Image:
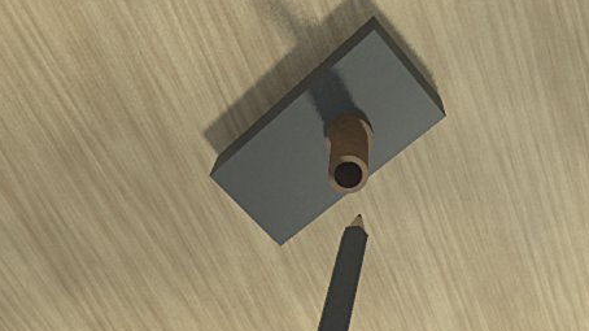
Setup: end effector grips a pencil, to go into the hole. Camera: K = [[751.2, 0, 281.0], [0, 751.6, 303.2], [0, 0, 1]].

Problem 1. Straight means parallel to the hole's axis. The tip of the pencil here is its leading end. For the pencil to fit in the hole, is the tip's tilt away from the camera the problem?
No

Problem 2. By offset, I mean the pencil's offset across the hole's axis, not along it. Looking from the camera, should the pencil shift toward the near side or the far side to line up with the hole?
Near side

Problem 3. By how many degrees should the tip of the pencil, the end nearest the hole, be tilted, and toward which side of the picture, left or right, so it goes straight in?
7° to the left

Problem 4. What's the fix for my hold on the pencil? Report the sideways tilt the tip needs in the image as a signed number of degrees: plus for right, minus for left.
-7°

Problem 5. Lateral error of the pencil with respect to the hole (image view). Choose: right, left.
Right
